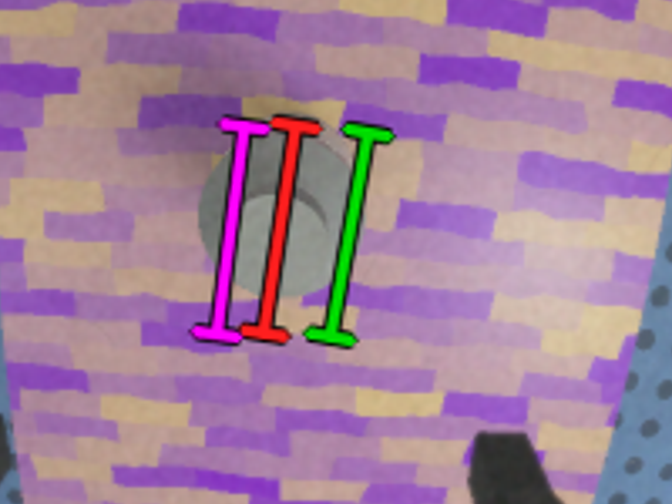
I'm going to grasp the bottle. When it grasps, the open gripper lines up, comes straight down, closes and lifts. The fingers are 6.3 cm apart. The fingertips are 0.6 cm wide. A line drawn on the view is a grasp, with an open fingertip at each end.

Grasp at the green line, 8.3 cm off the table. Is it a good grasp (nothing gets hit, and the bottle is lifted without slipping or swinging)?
No.
